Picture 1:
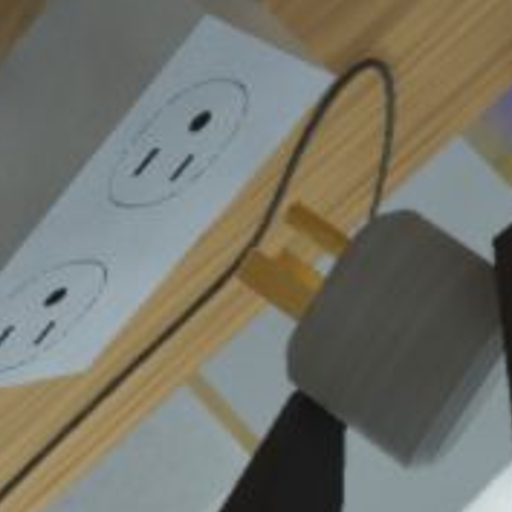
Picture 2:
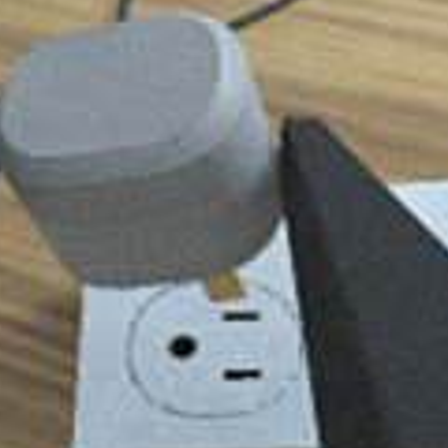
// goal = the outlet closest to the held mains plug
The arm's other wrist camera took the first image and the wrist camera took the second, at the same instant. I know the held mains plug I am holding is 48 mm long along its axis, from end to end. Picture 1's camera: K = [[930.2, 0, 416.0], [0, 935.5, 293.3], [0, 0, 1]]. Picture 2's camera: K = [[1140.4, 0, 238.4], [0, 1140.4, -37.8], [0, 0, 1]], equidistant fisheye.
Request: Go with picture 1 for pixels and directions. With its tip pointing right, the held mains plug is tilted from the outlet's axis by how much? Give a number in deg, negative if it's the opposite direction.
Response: -10.3
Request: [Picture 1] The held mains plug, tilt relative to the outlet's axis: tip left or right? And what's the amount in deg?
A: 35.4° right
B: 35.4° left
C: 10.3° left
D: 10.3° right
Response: C
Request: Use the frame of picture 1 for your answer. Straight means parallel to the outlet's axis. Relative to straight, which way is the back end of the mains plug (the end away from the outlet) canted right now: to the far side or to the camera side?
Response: Camera side
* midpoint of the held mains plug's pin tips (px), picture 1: (273, 237)
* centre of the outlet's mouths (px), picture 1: (181, 145)
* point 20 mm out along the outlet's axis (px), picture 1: (250, 219)
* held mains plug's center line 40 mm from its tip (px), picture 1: (449, 364)
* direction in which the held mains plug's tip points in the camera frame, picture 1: [-0.80, -0.56, 0.21]
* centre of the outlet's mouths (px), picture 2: (214, 346)
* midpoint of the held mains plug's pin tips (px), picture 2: (199, 270)
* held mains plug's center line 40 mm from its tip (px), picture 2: (126, 120)
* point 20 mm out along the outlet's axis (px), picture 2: (206, 289)
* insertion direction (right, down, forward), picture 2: [0.05, 0.75, 0.66]
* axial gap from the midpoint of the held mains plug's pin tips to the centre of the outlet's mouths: 26 mm
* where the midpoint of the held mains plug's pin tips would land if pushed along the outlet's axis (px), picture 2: (210, 345)
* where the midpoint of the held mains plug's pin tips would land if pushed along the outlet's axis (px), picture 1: (183, 142)
